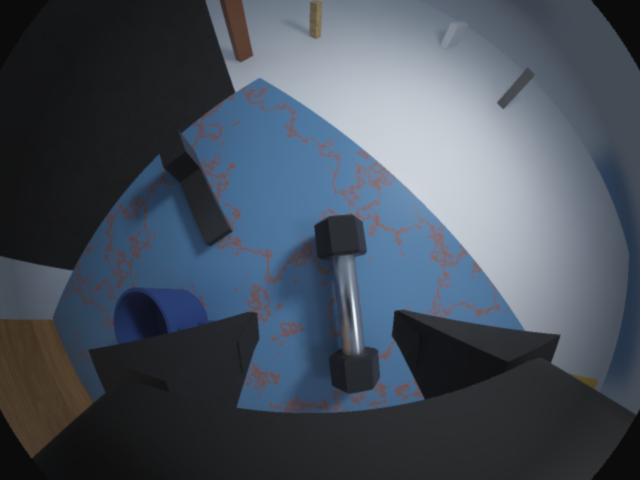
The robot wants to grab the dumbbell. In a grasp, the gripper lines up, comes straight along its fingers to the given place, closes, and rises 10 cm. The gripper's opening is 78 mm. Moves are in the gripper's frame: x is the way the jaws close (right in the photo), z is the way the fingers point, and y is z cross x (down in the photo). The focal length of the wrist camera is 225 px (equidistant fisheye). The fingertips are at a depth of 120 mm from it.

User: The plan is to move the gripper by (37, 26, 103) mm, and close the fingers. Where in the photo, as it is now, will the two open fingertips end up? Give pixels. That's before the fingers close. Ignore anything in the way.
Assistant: (318, 307) and (391, 304)

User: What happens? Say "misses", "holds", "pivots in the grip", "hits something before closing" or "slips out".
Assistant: holds

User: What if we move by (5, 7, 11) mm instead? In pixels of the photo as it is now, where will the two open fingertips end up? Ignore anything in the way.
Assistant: (270, 329) and (392, 326)
